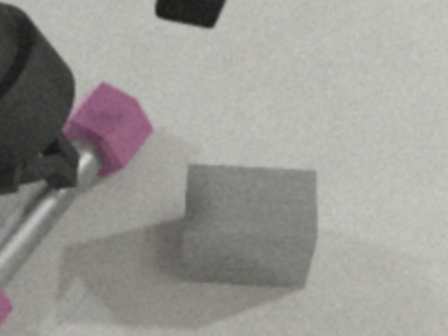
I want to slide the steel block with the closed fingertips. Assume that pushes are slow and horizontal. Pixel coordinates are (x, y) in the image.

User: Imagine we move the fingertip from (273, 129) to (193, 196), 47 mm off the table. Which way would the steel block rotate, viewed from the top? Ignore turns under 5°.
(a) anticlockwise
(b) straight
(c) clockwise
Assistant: a
